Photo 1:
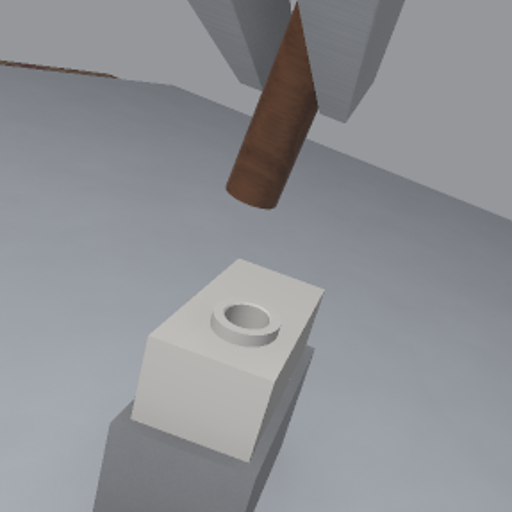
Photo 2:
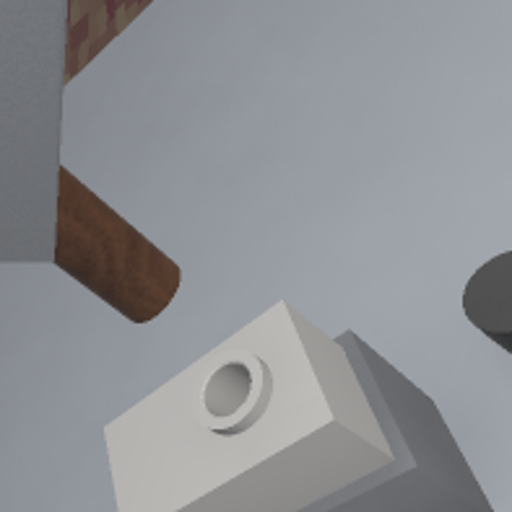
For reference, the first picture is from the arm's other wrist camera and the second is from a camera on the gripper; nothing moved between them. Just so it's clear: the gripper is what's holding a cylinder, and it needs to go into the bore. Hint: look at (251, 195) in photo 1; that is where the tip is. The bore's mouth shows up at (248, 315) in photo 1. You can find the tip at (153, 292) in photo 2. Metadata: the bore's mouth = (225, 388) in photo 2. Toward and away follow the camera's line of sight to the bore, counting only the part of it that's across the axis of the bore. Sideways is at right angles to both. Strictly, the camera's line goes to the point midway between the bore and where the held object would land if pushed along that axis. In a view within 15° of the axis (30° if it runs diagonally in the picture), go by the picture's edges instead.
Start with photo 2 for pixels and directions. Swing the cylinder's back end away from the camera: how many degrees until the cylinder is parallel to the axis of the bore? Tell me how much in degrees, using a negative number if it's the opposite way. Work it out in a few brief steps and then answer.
Tip at (153, 292)
20 mm back along its center line: (73, 228)
If it were straight, that would be at (73, 239)
The difference has a component of 6.0 px away from the camera
At about 2.92 px/mm, that's 6.0 / 2.92 = 2.1 mm
Its back end leans asin(2.1 / 20) = 6° that way, so its tip points towards the camera
Answer: -6
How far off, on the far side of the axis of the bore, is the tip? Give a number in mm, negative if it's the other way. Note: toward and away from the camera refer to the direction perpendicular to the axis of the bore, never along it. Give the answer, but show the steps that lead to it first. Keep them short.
Photo 2: tip at (153, 292), bore at (225, 388)
Photo 1: tip at (251, 195), bore at (248, 315)
Let g be the gap along the axis, d the offset away from photo 2's camera, and s the offset downward in photo 2
s ≈ -8.8 mm
In photo 2 it looks 20.6 mm out along the axis: 0.69 g + 0.72 d + 0.03 s = 20.6
In photo 1 it looks -7.3 mm across the axis (right is positive): 0.96 d - 0.28 s = -7.3
Solving: g = 40.9 mm, d = -10.2 mm
Answer: -10.2
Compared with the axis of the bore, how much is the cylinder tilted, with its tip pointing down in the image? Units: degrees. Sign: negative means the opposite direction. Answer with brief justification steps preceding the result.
Tip at (153, 292)
20 mm back along its center line: (73, 228)
If it were straight, that would be at (73, 239)
The difference has a component of 9.3 px up in the image
At about 6.04 px/mm, that's 9.3 / 6.04 = 1.5 mm
Its back end leans asin(1.5 / 20) = 4° that way, so its tip points down in the image
Answer: 4
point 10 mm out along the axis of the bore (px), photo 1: (256, 286)
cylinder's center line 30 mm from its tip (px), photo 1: (297, 83)
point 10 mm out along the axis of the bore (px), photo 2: (199, 372)
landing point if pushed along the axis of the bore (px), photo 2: (274, 374)
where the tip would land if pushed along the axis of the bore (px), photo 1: (216, 330)
